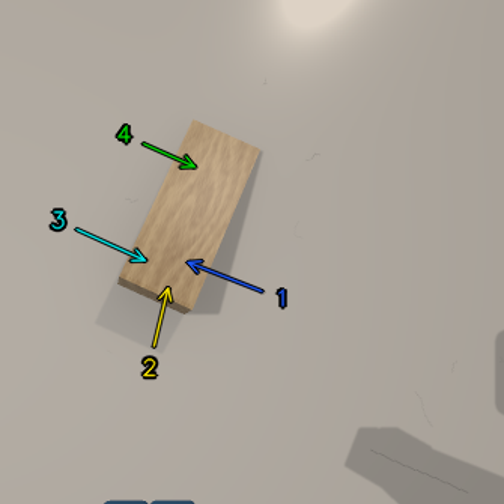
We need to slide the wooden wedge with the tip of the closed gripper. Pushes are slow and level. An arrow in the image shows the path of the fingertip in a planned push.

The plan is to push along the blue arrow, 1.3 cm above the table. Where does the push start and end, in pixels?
From [262, 291] to [188, 262]

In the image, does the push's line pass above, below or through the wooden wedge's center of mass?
Below it

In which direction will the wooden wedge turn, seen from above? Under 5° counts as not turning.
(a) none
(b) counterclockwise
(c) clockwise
c
